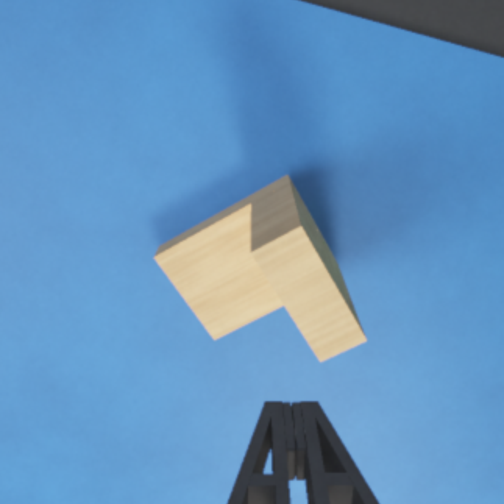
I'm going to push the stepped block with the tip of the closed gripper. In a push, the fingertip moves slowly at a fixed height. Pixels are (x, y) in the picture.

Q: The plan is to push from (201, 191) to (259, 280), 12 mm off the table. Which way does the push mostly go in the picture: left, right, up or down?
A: down

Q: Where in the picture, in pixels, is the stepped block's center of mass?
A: (275, 263)

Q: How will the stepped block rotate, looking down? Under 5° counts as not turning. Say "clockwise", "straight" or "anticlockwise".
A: anticlockwise
